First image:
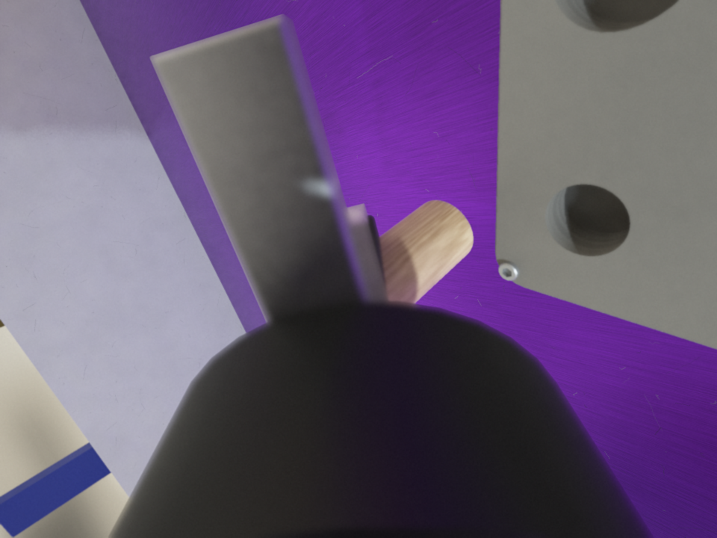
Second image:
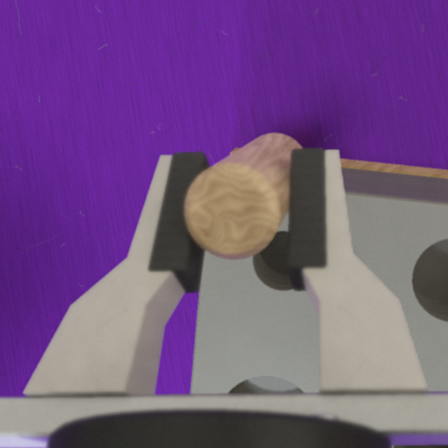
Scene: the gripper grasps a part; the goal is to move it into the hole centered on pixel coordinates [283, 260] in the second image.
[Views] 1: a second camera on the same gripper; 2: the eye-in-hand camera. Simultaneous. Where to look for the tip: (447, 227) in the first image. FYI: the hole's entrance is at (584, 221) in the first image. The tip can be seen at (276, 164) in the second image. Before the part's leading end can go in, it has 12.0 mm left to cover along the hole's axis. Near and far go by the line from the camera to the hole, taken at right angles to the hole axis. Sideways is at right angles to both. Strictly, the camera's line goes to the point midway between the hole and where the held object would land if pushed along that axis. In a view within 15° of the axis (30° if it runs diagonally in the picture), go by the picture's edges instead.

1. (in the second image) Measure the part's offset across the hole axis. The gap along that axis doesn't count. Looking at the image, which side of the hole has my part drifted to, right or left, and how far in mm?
Left, 12.6 mm
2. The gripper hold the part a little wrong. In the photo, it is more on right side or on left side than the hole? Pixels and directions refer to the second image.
Left side
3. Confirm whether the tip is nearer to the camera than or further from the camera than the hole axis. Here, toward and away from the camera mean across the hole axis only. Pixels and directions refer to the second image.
Nearer
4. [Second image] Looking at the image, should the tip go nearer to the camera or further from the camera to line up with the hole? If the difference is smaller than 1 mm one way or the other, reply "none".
Further
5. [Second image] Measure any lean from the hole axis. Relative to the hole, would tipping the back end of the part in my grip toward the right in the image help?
Yes
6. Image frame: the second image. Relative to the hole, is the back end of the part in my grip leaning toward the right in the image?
No
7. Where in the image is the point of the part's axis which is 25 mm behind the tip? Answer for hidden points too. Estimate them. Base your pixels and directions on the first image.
(393, 272)
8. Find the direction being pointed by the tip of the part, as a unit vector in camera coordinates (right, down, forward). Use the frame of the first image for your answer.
[0.68, -0.53, 0.51]
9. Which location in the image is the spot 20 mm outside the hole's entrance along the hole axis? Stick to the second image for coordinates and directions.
(276, 286)
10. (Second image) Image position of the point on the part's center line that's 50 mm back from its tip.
(233, 209)
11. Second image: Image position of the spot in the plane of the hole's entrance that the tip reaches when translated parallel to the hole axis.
(280, 158)
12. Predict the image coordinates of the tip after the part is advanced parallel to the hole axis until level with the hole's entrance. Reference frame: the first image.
(468, 211)
